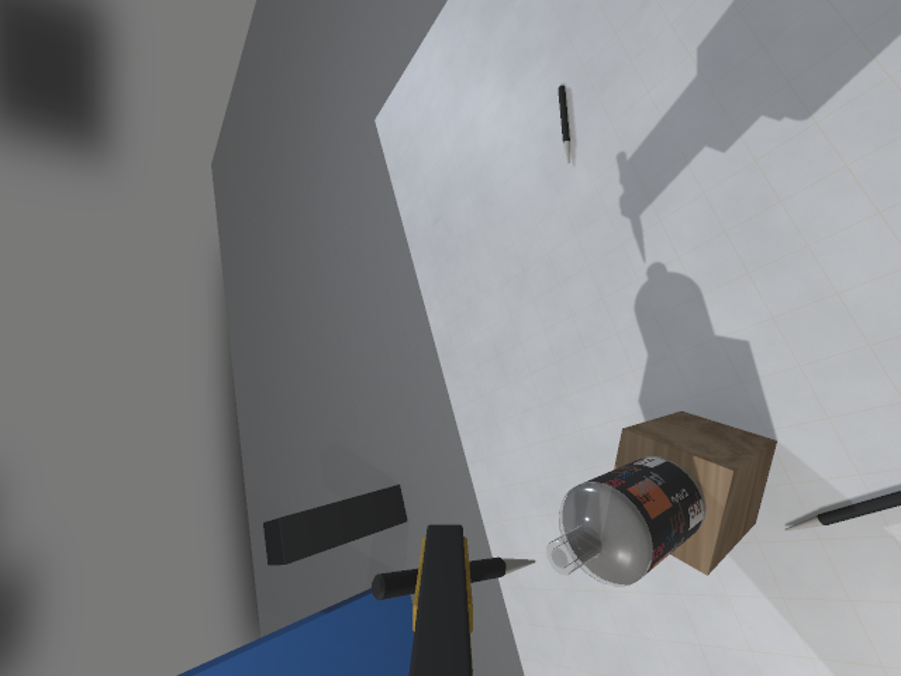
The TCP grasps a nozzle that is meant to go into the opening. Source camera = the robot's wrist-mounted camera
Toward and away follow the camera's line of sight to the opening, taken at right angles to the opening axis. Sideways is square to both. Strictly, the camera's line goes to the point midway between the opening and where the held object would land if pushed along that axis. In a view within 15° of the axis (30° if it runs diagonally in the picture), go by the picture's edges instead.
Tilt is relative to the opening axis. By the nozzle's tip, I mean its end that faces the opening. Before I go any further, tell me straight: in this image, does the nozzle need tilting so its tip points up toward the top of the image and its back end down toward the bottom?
Yes

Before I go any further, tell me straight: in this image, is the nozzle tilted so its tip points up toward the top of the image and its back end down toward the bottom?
No

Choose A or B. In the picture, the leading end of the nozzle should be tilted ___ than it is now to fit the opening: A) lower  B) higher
B

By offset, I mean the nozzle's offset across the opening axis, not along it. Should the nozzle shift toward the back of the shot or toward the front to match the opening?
Toward the front

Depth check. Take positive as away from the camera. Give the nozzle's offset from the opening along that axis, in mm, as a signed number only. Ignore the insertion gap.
+4.4

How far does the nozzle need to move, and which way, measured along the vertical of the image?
3.5 mm toward the bottom

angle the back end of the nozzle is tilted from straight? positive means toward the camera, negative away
+10.0°

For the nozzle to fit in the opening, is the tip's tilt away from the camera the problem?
Yes
